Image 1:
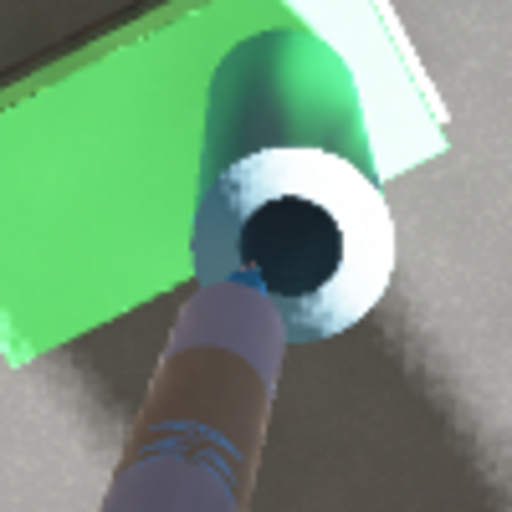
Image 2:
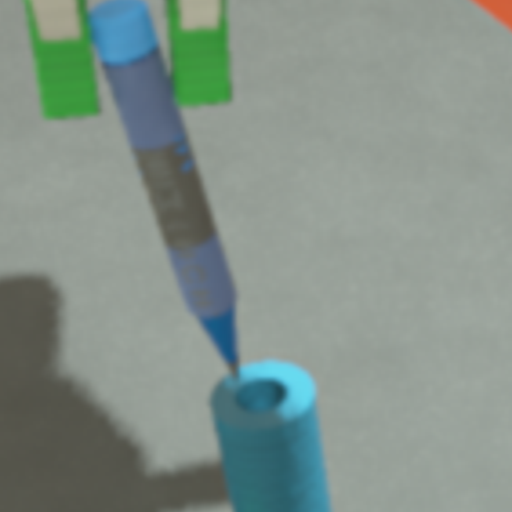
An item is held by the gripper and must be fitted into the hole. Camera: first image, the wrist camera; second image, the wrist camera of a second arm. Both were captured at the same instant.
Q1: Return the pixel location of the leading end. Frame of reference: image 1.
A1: (251, 266)

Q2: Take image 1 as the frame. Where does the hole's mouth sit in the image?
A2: (291, 246)

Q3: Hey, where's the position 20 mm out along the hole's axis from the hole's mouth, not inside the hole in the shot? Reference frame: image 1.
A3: (295, 306)

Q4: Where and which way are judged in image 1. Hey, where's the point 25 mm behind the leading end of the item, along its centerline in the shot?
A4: (226, 347)

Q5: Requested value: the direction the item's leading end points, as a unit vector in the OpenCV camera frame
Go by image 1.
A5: [0.14, -0.14, 0.98]

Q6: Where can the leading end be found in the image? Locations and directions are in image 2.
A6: (237, 377)

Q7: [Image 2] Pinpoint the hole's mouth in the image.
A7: (261, 394)

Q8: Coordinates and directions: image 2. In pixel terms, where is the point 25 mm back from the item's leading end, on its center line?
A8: (208, 289)

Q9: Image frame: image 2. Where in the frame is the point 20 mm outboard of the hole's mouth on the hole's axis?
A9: (249, 324)

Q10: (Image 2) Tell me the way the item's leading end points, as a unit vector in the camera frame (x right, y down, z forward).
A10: [0.17, 0.76, 0.62]

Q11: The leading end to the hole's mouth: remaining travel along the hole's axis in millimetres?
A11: 6.5 mm

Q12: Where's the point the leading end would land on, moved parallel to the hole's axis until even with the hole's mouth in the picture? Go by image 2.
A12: (241, 399)

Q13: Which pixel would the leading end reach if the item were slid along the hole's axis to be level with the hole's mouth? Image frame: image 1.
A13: (252, 247)

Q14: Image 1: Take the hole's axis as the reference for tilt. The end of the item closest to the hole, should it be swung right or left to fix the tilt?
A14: It should be swung left.

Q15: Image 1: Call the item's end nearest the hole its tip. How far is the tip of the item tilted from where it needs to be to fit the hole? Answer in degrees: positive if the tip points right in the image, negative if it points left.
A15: +6°

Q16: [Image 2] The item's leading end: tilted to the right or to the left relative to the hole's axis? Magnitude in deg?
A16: 6 degrees right

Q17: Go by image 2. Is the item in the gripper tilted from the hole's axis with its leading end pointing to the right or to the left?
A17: right
